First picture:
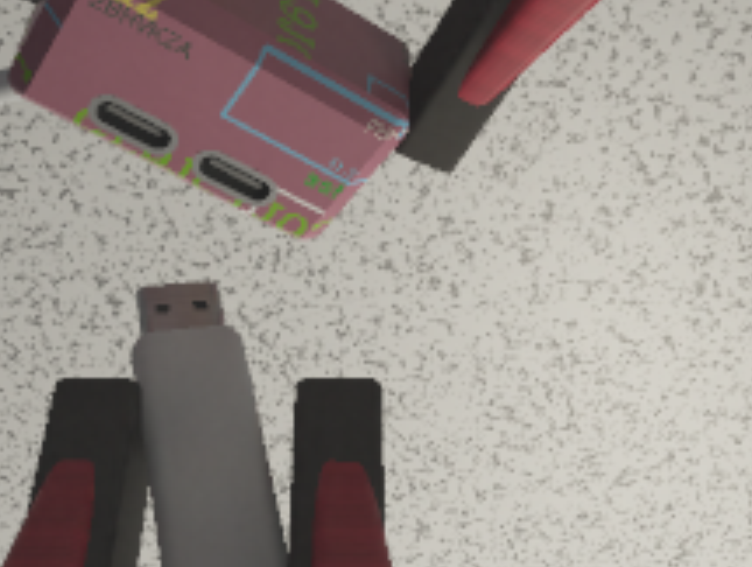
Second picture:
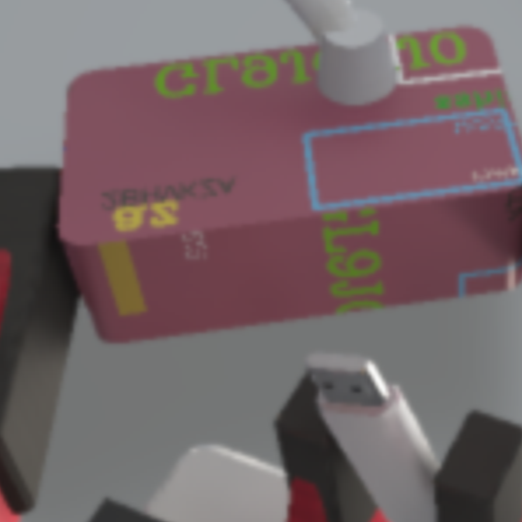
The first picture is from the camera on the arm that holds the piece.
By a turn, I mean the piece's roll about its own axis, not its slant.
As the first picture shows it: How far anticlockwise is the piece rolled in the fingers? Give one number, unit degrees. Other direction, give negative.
-6.7
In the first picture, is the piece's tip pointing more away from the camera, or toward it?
away
